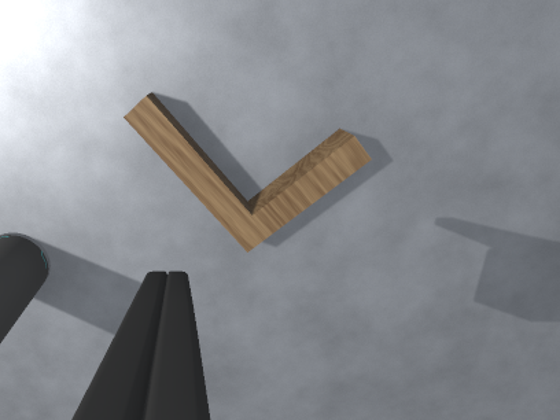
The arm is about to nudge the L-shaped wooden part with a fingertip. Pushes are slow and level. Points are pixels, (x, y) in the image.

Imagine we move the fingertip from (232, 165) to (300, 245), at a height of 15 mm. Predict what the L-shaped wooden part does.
It slides along with almost no turn.
